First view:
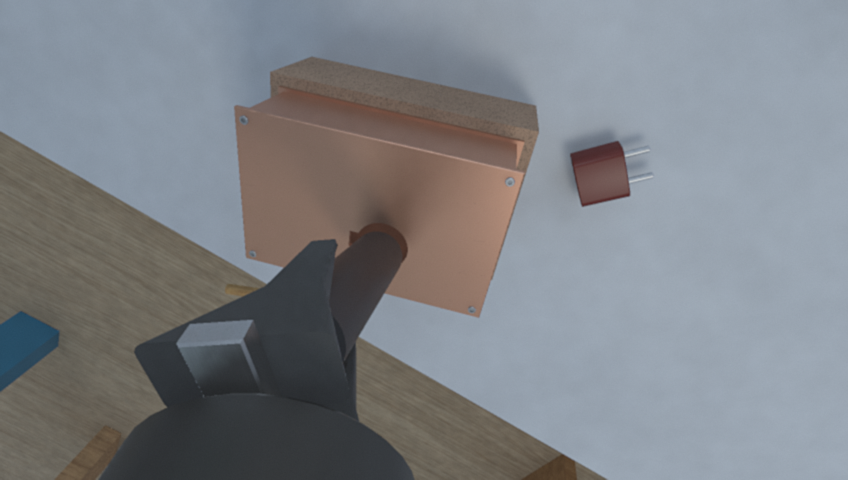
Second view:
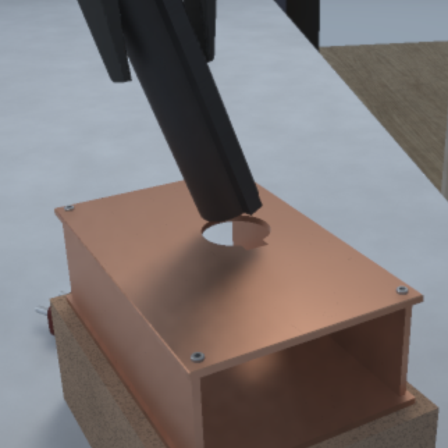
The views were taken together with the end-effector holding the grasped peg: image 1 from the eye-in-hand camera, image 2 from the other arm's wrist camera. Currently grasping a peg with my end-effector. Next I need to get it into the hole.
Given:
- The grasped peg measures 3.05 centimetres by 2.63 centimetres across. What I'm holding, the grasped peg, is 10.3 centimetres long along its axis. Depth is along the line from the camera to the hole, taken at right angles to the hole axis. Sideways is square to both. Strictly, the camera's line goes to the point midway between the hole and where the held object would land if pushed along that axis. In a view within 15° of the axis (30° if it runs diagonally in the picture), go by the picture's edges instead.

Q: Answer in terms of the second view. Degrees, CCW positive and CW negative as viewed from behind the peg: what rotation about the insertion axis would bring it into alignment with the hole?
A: -15°
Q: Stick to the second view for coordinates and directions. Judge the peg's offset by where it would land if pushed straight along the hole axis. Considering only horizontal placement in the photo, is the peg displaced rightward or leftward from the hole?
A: It's displaced leftward.
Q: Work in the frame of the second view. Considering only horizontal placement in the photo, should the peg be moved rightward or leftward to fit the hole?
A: It should be moved rightward.
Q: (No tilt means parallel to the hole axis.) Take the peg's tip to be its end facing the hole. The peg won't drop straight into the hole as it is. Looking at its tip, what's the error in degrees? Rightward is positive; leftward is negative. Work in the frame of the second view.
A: +18°
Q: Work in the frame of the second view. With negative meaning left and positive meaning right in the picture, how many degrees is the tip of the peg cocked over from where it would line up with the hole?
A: 18°
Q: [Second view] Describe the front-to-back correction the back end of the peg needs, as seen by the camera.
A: Leaning away from the camera
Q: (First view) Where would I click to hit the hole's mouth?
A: (381, 246)
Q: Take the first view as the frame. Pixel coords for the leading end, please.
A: (377, 256)
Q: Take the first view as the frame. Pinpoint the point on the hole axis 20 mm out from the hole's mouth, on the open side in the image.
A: (371, 266)
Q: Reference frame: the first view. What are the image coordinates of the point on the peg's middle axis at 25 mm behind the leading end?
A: (366, 269)
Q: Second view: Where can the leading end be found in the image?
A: (229, 202)
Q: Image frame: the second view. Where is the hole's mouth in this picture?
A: (236, 229)
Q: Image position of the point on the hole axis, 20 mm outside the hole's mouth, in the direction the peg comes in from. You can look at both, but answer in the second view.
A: (234, 186)
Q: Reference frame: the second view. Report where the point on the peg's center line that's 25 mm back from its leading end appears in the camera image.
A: (207, 152)
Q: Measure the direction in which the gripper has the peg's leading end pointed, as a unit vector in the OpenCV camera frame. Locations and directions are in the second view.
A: [0.32, 0.79, 0.53]
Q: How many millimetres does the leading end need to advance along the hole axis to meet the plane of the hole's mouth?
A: 12.8 mm
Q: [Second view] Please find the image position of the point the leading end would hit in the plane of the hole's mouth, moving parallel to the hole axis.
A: (230, 230)
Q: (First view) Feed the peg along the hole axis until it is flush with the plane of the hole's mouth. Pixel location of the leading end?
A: (384, 243)
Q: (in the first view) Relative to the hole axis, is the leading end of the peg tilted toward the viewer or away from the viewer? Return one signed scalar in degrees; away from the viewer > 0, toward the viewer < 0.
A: 19
